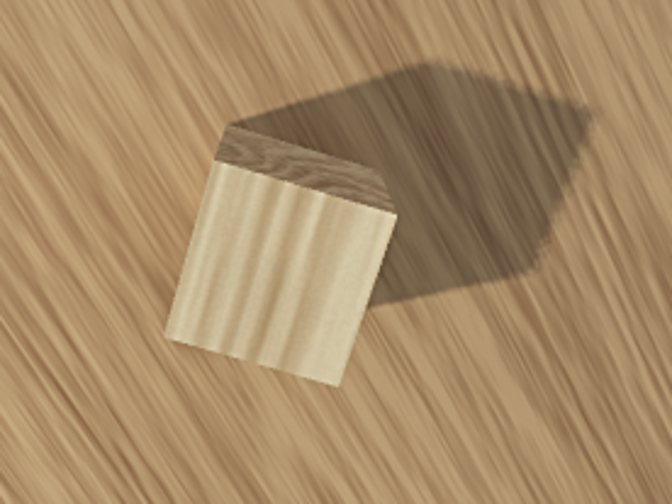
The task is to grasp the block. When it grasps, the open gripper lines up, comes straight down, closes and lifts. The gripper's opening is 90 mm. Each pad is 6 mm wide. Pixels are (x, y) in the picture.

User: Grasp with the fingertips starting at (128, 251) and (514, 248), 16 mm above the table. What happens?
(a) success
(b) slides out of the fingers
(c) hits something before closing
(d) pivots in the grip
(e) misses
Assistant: a
